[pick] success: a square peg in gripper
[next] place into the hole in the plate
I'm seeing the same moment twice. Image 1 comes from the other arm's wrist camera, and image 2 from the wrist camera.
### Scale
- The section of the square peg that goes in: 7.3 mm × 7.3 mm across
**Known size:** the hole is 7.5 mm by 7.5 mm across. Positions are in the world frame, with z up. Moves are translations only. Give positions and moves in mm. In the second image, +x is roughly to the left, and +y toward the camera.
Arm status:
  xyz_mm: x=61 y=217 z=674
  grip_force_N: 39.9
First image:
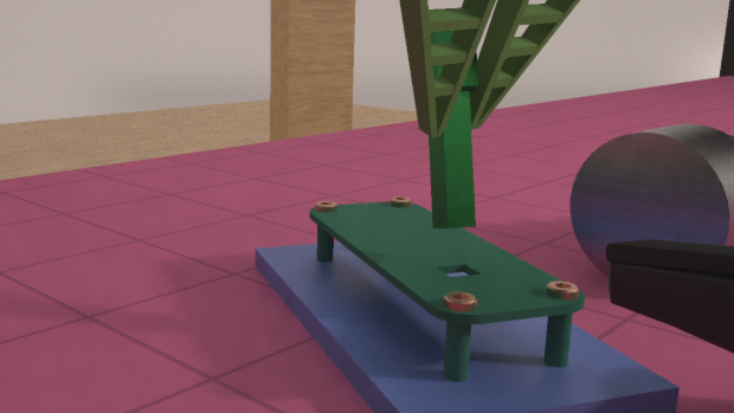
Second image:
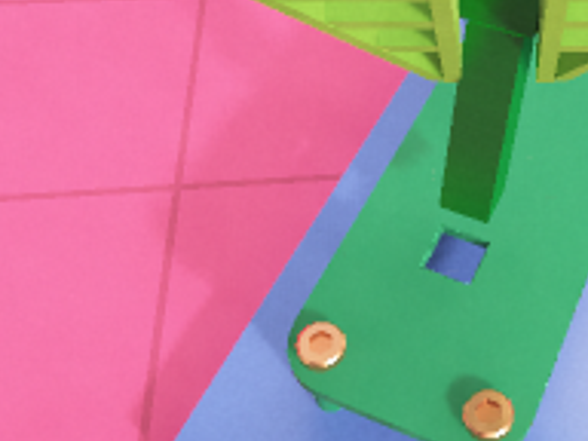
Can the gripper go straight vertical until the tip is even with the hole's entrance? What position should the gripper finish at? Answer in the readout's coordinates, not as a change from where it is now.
x=61 y=217 z=665
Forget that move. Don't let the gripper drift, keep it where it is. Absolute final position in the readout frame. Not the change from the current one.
x=61 y=217 z=674
